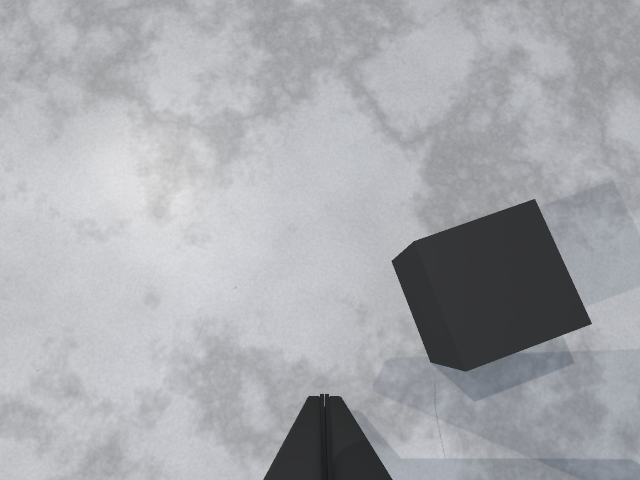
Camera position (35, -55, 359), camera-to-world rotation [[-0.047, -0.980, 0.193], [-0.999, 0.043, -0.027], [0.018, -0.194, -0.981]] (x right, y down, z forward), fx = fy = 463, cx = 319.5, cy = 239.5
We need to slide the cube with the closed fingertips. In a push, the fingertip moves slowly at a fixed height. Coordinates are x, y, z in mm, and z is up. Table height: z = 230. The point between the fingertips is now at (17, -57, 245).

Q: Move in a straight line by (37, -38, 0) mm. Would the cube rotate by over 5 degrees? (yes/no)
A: yes

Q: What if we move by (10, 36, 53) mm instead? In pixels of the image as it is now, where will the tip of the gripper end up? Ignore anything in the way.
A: (40, 402)

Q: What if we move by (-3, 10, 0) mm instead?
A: (280, 424)
